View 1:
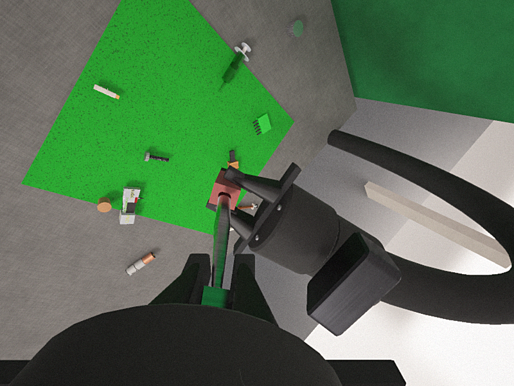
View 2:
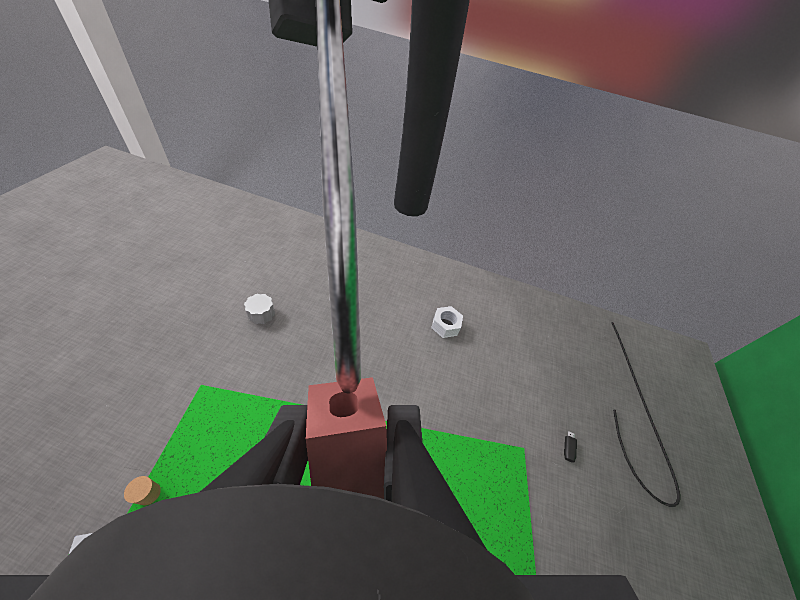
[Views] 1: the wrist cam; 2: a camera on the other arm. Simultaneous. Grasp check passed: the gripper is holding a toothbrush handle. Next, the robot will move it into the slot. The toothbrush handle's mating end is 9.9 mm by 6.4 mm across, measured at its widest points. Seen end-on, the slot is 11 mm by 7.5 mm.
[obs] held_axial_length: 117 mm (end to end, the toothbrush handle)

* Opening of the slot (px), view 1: (224, 196)
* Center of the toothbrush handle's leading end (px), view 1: (224, 197)
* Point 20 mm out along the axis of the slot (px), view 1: (221, 207)
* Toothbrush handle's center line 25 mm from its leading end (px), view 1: (223, 212)
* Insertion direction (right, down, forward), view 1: [-0.03, -0.37, 0.93]
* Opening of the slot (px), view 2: (343, 403)
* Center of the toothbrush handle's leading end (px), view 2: (348, 386)
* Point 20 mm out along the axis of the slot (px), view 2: (339, 334)
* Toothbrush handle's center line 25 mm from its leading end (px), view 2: (344, 297)
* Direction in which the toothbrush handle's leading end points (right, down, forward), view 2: [-0.01, 0.92, 0.39]
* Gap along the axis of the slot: 5.2 mm
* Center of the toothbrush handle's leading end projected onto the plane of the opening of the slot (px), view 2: (350, 403)
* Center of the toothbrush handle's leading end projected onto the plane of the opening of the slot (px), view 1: (225, 195)

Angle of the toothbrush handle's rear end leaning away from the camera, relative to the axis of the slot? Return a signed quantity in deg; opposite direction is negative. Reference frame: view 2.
-4

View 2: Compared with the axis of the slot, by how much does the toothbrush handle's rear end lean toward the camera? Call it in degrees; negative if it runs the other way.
4

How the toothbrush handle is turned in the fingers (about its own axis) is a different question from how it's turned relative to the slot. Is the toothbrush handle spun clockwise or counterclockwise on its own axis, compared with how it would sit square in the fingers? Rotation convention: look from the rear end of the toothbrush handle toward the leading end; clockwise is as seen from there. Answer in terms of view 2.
Clockwise

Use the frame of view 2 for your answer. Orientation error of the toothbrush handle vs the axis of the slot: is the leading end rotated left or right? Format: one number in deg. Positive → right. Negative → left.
0
